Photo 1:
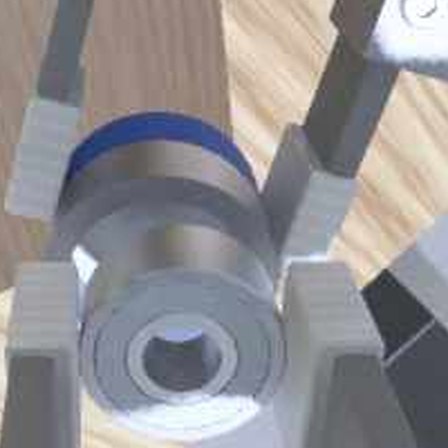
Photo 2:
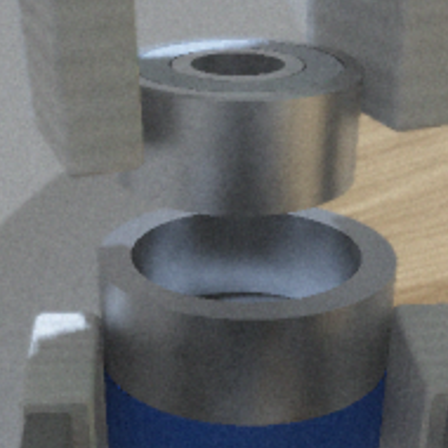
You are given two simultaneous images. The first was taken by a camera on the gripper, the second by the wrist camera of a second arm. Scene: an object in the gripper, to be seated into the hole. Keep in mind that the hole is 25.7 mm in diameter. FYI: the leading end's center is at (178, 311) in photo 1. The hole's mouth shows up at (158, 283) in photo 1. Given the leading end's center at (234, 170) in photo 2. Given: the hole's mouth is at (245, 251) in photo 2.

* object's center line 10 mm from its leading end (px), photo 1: (181, 354)
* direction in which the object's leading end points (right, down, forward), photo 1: [0.04, -0.49, 0.87]
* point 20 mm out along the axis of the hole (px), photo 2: (249, 72)
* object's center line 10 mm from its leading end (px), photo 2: (237, 75)
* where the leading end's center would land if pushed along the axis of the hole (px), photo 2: (233, 261)
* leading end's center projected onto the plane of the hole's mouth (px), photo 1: (175, 270)
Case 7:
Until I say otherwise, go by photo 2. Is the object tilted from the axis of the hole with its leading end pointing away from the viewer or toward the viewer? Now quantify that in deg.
away, 1.2°
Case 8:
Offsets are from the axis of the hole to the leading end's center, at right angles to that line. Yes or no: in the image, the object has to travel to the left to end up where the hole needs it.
No
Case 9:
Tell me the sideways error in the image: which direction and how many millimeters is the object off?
Left, 1 mm
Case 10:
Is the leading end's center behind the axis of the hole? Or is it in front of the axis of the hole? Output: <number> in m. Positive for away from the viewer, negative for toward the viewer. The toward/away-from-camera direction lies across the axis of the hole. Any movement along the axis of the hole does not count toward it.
-0.003
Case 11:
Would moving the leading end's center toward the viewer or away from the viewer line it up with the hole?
away
